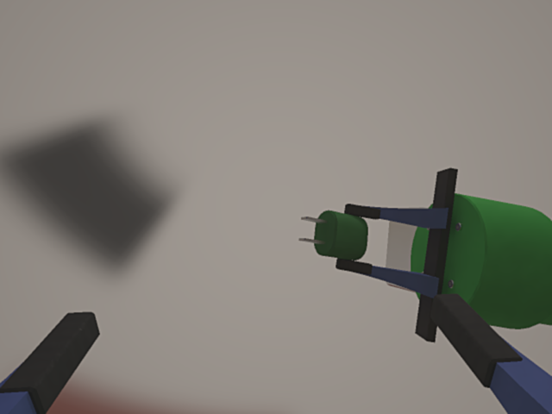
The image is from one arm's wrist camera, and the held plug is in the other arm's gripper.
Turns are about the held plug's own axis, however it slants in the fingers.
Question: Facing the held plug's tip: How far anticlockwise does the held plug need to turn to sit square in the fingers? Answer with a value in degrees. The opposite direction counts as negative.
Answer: -7
